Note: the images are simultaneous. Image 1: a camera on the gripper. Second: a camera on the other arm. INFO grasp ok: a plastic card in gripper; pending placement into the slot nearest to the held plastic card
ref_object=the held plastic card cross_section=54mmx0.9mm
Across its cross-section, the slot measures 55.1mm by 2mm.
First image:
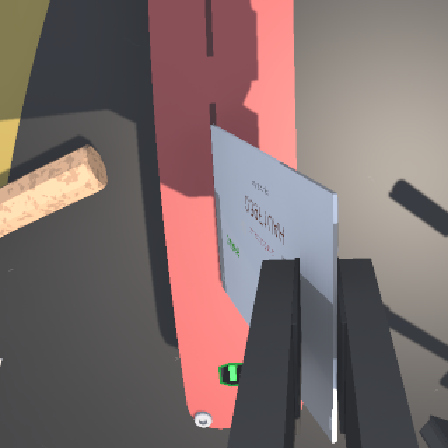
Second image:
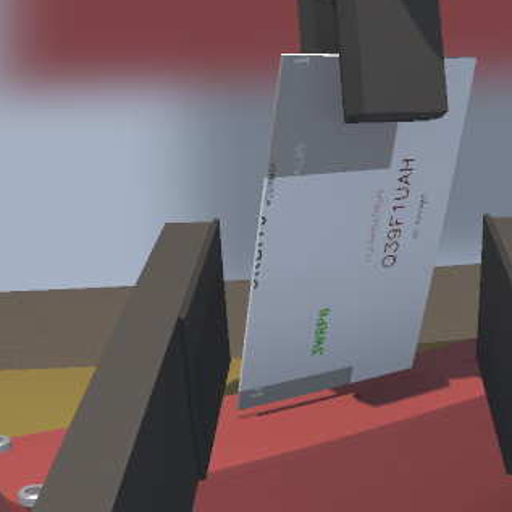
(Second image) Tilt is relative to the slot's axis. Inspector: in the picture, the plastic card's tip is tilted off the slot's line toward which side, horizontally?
Left
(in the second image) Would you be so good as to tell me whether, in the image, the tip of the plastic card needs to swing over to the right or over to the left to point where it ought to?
It needs to swing 10° over to the right.
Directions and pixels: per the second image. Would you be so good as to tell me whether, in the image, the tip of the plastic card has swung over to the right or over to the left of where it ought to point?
It has swung 10° over to the left.
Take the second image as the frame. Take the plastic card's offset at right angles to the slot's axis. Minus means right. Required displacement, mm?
-4.7 mm
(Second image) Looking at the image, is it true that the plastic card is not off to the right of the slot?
Yes
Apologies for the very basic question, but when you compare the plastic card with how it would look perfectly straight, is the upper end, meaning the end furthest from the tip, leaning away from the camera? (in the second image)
No
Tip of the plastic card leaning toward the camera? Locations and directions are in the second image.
No
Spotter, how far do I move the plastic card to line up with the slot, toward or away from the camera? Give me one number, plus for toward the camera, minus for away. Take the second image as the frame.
-3.1 mm
